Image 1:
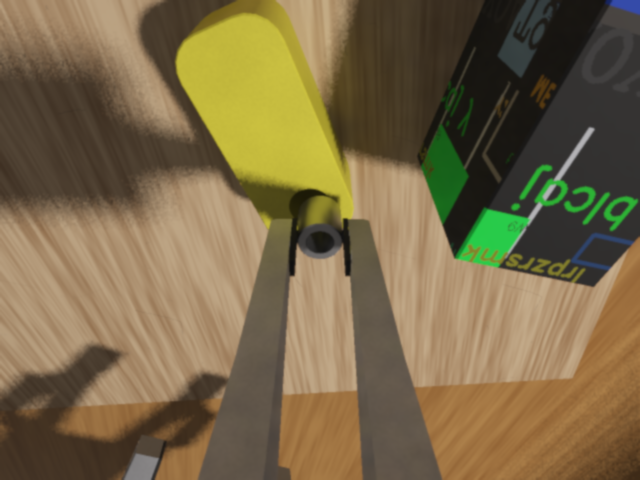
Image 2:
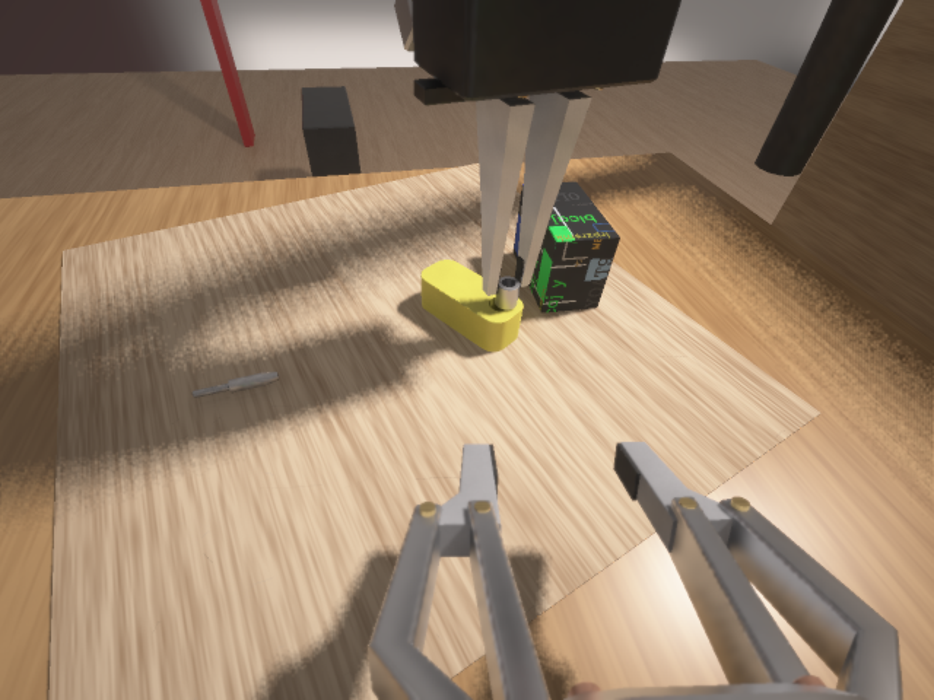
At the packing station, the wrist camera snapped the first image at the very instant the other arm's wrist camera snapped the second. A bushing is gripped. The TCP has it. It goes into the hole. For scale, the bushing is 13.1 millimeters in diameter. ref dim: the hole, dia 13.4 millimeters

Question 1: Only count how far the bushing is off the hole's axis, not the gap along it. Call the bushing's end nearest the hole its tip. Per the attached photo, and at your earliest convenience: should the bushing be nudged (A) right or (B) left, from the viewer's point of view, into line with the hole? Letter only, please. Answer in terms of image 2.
B
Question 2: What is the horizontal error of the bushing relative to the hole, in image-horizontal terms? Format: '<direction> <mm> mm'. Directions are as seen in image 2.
right 3.3 mm
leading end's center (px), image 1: [319, 213]
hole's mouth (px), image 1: [310, 206]
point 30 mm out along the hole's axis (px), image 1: [308, 272]
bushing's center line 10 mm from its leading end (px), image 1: [319, 233]
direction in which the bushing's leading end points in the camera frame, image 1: [0.00, -0.62, 0.78]
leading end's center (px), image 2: [506, 302]
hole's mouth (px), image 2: [500, 304]
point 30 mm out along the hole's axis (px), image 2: [505, 261]
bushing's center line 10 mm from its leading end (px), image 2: [507, 288]
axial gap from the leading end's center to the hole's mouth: 1.4 mm
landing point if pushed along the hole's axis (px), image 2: [505, 304]
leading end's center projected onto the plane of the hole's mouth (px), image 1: [319, 211]
